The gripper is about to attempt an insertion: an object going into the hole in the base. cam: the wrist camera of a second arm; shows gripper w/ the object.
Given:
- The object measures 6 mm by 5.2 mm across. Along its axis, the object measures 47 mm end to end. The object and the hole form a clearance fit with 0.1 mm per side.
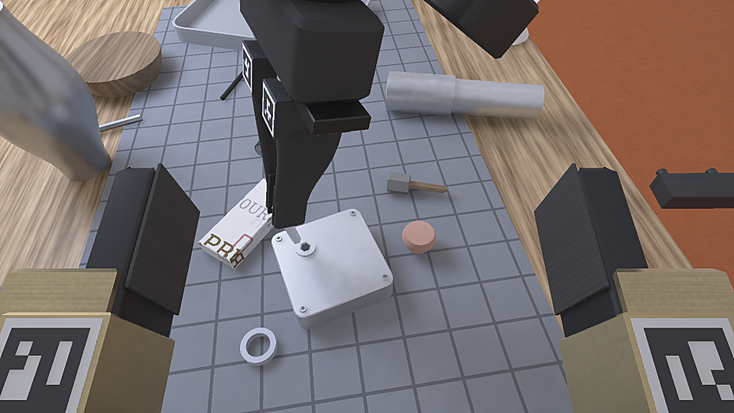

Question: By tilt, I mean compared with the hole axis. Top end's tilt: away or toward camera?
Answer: toward

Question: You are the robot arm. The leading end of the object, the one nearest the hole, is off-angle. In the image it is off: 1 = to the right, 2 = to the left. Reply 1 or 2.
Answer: 1

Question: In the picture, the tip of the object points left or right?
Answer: right

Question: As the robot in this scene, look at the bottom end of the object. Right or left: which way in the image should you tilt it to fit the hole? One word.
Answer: left

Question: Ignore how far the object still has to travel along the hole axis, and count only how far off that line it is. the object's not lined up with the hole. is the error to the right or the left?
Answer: to the left

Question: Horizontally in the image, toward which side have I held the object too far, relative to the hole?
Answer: The left.

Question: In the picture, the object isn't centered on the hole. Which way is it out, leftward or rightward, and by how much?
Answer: Leftward, 4.2 mm
